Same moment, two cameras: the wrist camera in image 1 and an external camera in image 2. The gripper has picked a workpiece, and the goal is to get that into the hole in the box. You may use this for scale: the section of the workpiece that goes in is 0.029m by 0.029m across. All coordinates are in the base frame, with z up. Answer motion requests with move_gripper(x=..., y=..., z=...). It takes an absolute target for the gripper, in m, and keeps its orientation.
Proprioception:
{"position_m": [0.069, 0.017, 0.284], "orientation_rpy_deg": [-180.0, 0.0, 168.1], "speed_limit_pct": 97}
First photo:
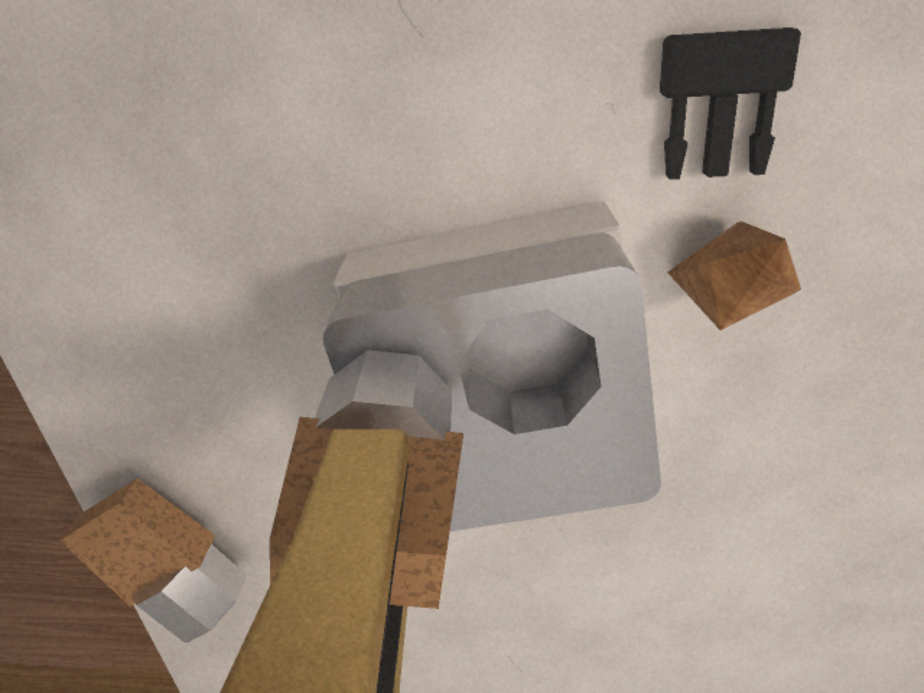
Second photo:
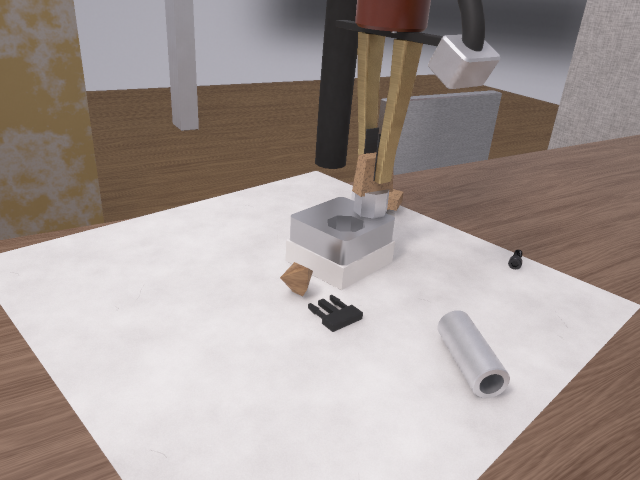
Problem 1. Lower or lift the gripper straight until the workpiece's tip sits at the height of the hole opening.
move_gripper(x=0.069, y=0.017, z=0.282)
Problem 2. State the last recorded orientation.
[-180.0, 0.0, 168.1]
